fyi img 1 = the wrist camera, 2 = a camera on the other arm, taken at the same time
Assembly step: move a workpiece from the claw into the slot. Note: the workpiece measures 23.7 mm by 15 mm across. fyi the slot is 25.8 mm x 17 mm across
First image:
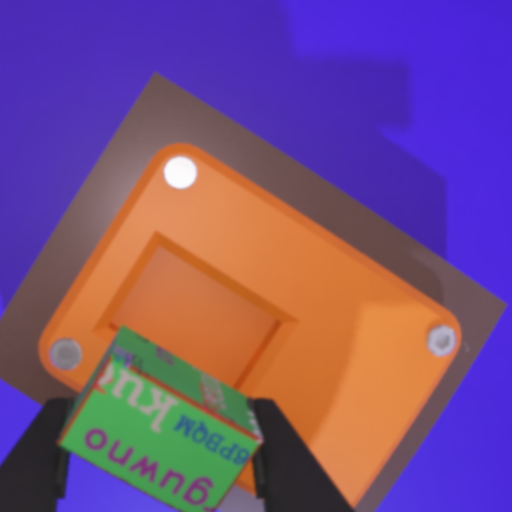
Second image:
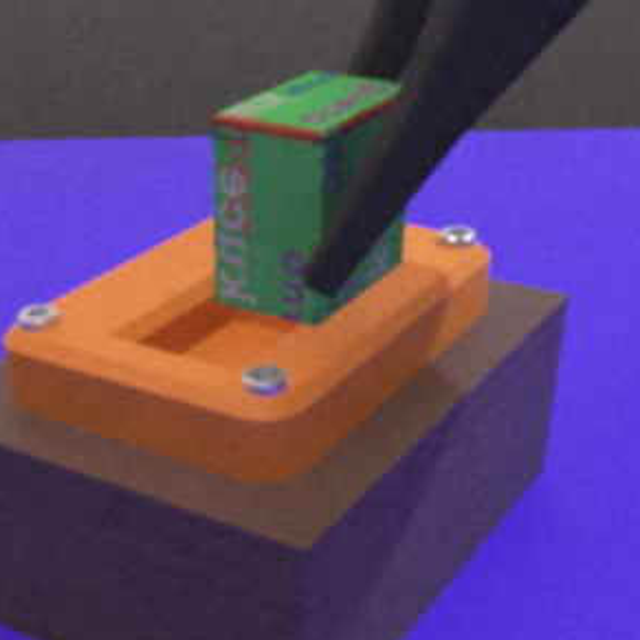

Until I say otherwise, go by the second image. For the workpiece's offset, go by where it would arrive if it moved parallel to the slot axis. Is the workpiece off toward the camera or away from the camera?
toward the camera

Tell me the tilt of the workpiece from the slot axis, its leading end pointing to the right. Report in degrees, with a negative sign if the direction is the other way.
-1

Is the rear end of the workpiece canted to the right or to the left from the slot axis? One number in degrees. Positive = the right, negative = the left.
+1

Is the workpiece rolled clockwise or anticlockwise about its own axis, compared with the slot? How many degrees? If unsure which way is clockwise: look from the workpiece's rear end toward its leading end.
anticlockwise, 1°

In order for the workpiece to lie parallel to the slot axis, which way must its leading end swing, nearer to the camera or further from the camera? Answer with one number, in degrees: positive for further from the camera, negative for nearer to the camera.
0

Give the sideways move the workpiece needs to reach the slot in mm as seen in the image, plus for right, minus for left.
-11 mm

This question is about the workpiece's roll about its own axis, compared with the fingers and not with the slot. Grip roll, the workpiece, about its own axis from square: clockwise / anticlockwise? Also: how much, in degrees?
clockwise, 31°

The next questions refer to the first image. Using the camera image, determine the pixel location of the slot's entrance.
[196, 327]

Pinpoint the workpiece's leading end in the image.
[161, 397]

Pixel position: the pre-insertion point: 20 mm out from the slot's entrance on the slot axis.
[202, 349]

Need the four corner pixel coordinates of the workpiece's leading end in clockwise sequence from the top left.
[123, 327], [241, 395], [197, 463], [81, 397]

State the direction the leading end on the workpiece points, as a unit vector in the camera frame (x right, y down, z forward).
[0.01, -0.02, 1.00]

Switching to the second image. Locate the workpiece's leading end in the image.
[311, 284]

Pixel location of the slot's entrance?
[232, 312]

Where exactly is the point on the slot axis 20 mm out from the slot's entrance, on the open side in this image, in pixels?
[227, 168]

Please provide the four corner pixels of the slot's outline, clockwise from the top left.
[127, 333], [232, 270], [331, 292], [231, 361]

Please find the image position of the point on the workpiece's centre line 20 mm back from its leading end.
[316, 129]

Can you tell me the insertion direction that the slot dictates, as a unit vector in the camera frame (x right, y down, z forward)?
[0.03, 0.81, 0.58]

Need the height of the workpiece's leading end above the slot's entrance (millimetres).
6 mm

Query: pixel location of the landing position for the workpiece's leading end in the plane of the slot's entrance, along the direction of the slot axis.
[311, 328]

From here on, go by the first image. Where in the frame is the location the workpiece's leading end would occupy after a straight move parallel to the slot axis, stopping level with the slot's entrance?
[161, 388]
